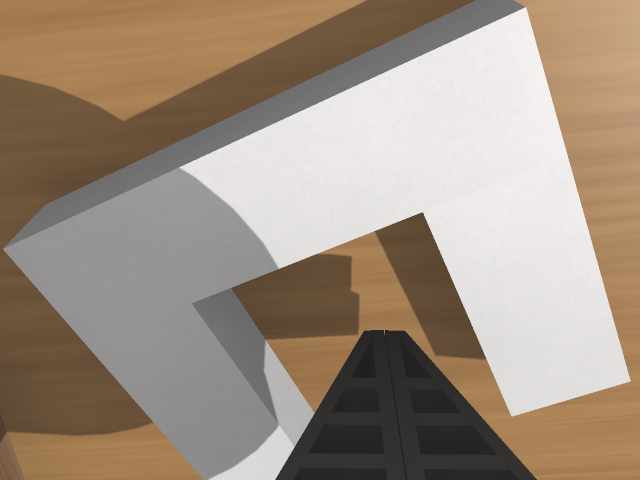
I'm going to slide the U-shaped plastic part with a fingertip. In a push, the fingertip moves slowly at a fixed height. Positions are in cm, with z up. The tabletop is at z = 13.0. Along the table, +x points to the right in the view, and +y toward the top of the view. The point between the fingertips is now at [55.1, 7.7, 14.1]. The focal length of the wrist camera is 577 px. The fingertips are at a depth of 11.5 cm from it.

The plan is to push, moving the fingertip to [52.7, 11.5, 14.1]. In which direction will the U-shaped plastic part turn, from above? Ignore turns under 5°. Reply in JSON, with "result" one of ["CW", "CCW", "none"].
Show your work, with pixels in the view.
The push goes from [383, 351] to [253, 175].
In the view, it goes mostly up.
The center of mass is at [322, 269]. Projected to the push's height, it's at [322, 276].
The push's line passes through the center of mass.
Pushing up, through the center of mass, slides it with almost no turn.
Answer: {"result": "none"}
